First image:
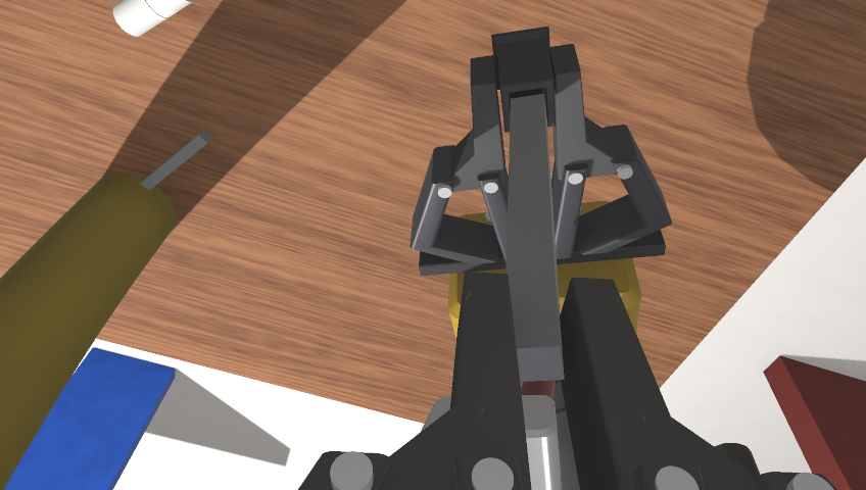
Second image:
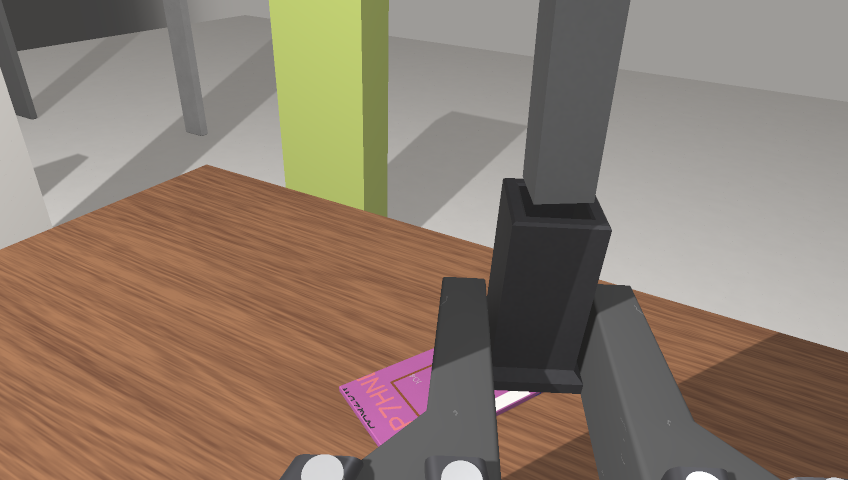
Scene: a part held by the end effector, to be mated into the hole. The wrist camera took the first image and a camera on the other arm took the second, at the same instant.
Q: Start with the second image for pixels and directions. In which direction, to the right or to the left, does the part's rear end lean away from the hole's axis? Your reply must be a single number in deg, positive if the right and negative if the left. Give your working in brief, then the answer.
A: Tip at (556, 188)
20 mm back along its center line: (576, 44)
If it were straight, that would be at (585, 44)
The difference has a component of 8.8 px to the left
At about 8.4 px/mm, that's 8.8 / 8.4 = 1.0 mm
Its rear end leans asin(1.0 / 20) = 3° that way, so its tip points to the right
Answer: -3
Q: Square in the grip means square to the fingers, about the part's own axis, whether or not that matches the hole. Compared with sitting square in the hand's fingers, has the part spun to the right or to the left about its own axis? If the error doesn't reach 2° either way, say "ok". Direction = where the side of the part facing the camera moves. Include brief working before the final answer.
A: Across its tip, its midline runs from (527, 189) to (585, 188)
Square in the fingers, that would run from (527, 185) to (586, 192)
So it's rolled about 16° to the right
Answer: right
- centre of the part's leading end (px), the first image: (529, 110)
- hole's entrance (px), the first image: (528, 107)
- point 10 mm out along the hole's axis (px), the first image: (531, 126)
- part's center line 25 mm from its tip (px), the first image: (530, 165)
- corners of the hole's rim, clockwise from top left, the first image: (509, 93), (545, 88), (547, 120), (512, 125)
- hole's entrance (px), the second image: (554, 200)
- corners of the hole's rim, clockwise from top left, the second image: (519, 183), (579, 186), (592, 218), (526, 215)
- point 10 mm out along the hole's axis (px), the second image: (567, 135)
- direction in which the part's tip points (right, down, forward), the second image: [0.01, 0.83, 0.56]
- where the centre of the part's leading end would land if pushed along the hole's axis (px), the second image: (554, 200)
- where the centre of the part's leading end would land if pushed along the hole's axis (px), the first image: (528, 107)
